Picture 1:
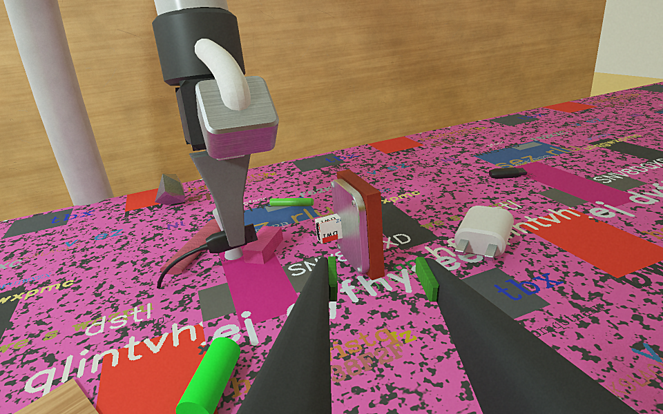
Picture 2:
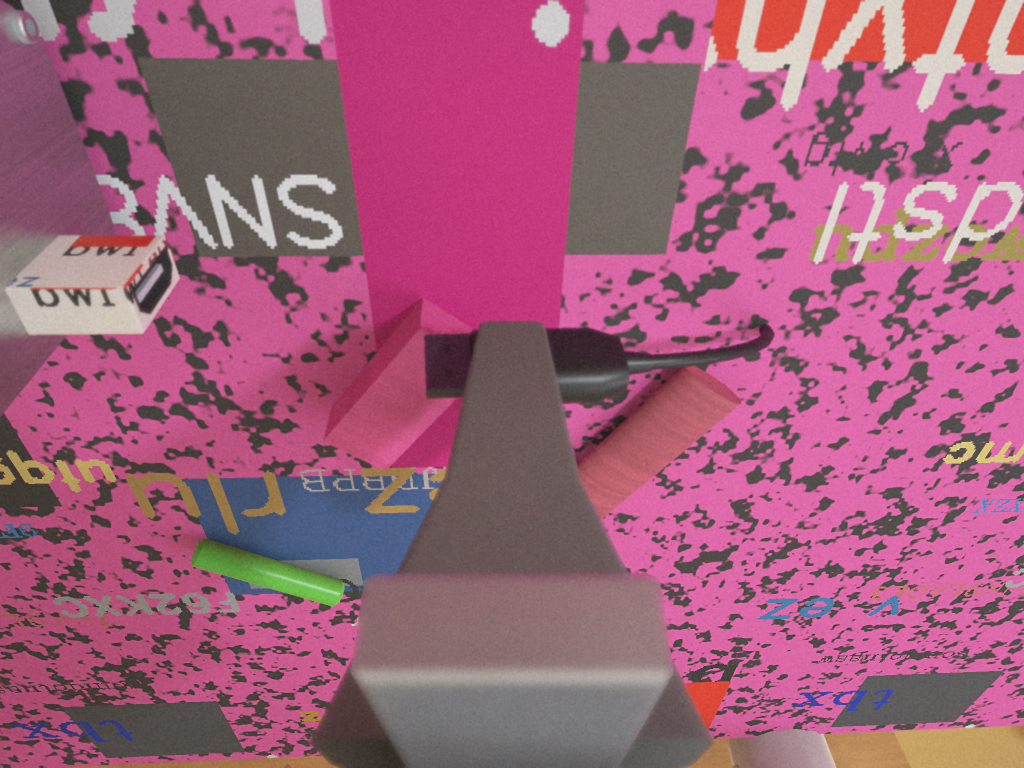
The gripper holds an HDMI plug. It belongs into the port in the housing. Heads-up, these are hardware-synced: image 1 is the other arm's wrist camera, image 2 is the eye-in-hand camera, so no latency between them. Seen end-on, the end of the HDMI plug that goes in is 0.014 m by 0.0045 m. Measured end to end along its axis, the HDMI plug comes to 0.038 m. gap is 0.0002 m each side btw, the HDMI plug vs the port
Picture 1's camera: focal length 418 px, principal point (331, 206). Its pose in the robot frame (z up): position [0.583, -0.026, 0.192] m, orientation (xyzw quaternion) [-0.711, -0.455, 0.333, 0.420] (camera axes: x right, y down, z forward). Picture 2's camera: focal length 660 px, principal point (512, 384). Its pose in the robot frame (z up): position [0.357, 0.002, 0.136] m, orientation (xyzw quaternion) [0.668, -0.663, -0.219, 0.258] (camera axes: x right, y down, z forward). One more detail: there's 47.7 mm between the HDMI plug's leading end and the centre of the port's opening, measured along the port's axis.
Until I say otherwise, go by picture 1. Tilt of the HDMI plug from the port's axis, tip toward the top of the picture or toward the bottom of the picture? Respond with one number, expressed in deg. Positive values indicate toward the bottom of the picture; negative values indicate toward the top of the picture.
-3

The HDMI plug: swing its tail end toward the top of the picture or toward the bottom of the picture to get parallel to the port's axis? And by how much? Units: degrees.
Up, 3°

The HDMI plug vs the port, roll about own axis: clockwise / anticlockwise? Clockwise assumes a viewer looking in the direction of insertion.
Anticlockwise

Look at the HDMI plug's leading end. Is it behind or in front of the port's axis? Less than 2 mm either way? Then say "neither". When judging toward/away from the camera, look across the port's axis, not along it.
Behind

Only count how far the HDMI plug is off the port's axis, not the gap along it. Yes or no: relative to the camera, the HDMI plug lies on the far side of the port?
Yes

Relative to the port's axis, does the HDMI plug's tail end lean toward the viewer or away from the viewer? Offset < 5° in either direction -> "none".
none
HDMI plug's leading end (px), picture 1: (255, 231)
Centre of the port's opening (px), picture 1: (317, 231)
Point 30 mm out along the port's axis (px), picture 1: (282, 240)
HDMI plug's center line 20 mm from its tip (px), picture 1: (231, 238)
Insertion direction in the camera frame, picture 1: [0.93, -0.23, 0.29]
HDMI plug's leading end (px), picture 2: (425, 368)
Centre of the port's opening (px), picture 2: (155, 282)
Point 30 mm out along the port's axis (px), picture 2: (324, 282)
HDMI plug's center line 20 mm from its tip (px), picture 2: (528, 366)
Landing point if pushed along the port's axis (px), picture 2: (168, 371)
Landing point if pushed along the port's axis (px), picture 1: (311, 217)
